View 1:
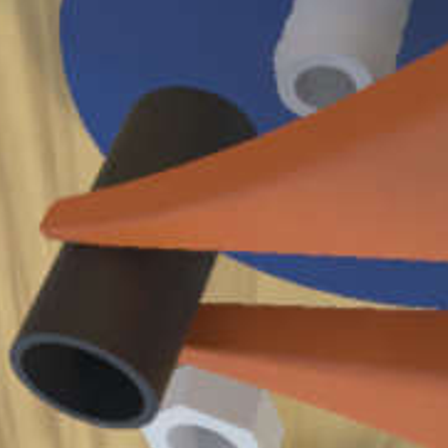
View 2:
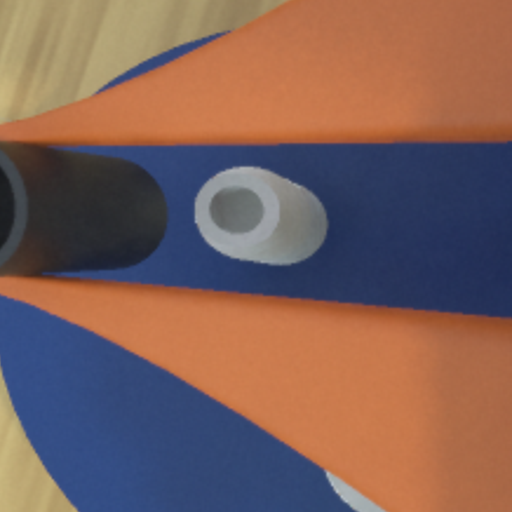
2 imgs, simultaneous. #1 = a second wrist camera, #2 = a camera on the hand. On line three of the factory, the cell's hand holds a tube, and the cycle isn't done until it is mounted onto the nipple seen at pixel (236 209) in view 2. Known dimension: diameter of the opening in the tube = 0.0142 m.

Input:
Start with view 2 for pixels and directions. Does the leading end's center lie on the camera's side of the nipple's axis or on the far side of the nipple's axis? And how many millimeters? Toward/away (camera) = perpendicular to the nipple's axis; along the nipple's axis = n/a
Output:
Far side, 15.0 mm
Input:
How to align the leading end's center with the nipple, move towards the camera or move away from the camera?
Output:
Towards
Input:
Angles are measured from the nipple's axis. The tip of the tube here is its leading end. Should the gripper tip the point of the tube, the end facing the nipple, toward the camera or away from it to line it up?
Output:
Away from it
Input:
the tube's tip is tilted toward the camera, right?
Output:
yes
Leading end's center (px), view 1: (191, 133)
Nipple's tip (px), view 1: (324, 88)
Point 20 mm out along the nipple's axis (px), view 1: (292, 189)
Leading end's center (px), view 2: (108, 212)
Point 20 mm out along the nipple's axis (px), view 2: (194, 197)
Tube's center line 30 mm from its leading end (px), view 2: (11, 208)
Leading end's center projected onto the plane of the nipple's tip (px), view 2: (120, 215)
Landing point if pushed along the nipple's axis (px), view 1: (200, 111)
